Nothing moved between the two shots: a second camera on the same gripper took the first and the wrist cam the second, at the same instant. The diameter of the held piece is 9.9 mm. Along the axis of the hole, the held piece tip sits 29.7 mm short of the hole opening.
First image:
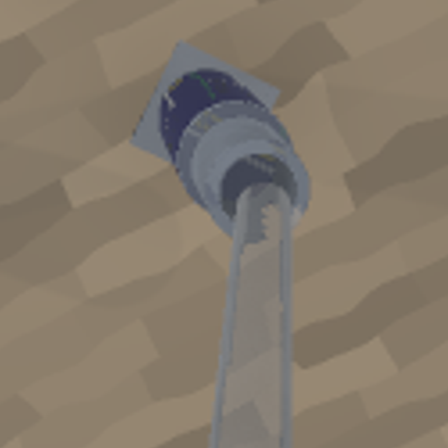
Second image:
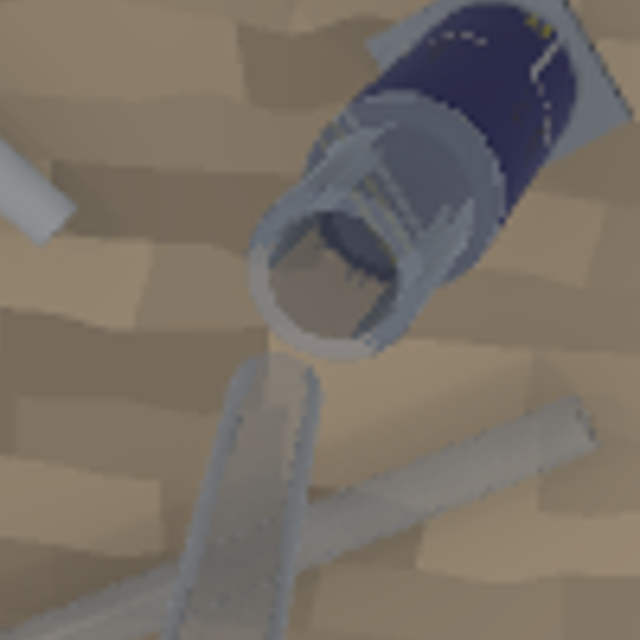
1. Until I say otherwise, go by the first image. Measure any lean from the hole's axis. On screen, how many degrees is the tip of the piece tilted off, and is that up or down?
7°, up

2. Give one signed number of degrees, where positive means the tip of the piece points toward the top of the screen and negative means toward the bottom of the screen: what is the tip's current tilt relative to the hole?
7

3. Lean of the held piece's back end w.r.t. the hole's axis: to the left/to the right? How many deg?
9° left

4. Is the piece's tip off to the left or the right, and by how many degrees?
The right, 9°

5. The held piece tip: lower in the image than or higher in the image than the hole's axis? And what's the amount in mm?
3 mm higher

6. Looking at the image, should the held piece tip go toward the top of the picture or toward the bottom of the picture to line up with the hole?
Down

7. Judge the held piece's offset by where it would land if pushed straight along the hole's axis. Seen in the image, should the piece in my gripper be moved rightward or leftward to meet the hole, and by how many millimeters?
Rightward, 3 mm

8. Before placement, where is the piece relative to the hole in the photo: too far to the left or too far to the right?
It's too far to the left.
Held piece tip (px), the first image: (263, 208)
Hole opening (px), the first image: (258, 192)
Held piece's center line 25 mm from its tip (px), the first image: (261, 258)
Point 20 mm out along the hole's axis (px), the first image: (273, 213)
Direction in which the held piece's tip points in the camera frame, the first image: [0.05, -0.44, 0.90]
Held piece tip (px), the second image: (275, 396)
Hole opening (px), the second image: (333, 276)
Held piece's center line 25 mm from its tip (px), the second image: (256, 482)
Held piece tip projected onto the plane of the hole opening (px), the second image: (343, 310)
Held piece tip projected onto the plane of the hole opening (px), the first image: (243, 178)

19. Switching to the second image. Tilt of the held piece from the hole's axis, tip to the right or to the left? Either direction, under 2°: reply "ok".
Left

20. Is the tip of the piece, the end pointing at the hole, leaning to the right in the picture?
No
